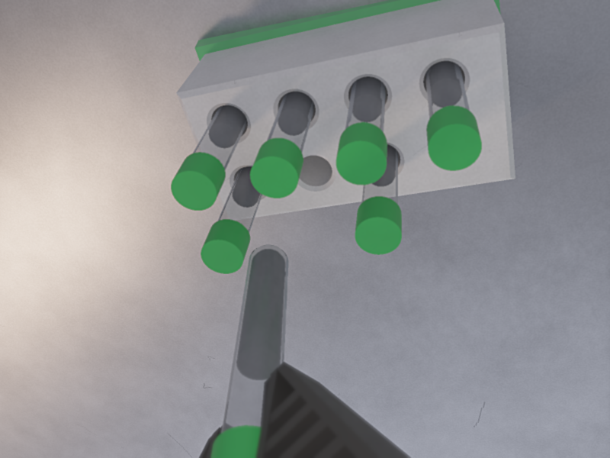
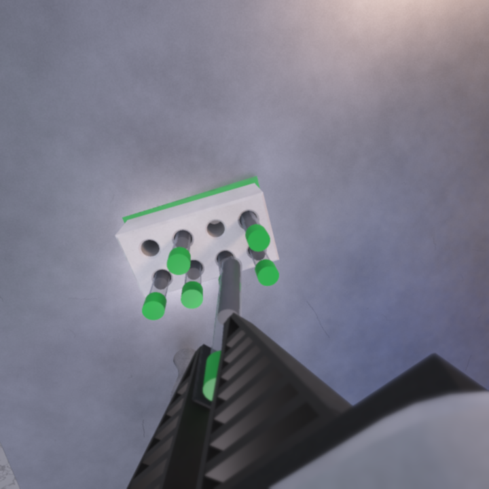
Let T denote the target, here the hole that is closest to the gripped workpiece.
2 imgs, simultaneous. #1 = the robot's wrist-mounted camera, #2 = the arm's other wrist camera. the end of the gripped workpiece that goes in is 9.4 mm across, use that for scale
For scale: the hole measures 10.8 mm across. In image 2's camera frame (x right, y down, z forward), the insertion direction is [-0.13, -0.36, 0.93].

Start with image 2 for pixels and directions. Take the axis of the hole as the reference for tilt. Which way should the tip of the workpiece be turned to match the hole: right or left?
Left
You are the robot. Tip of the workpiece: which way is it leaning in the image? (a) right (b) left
a
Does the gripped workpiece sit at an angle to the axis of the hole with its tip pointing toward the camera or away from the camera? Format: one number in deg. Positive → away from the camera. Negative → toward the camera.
-7
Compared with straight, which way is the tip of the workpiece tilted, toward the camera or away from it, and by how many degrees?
Toward the camera, 7°
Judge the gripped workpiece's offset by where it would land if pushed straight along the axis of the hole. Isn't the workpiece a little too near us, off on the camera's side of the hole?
No
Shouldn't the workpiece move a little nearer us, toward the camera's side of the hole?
Yes
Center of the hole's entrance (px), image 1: (314, 173)
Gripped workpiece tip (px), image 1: (268, 260)
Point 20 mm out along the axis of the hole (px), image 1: (305, 210)
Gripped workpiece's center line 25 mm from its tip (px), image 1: (262, 325)
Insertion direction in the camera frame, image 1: [0.13, -0.59, 0.80]
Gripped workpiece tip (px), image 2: (231, 264)
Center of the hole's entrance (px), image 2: (215, 229)
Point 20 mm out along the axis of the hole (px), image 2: (217, 241)
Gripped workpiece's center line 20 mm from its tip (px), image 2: (230, 290)
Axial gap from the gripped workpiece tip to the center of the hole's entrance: 45.2 mm
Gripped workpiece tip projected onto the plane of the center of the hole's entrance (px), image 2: (225, 233)
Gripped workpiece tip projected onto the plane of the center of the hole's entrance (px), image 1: (295, 164)
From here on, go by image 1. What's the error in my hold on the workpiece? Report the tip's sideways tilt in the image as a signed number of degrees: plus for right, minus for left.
-5°
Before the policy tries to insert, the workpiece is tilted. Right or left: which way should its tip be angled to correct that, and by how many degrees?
Right, 5 degrees
